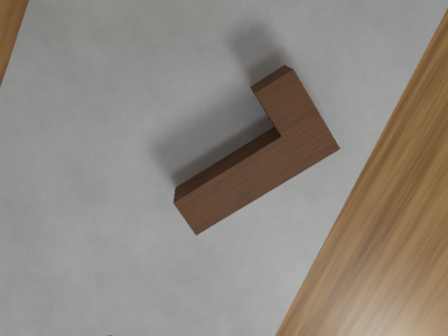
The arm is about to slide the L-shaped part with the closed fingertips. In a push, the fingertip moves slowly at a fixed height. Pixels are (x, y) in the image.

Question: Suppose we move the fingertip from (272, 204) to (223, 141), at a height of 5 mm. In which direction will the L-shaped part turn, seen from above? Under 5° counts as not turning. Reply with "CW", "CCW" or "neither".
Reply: CW
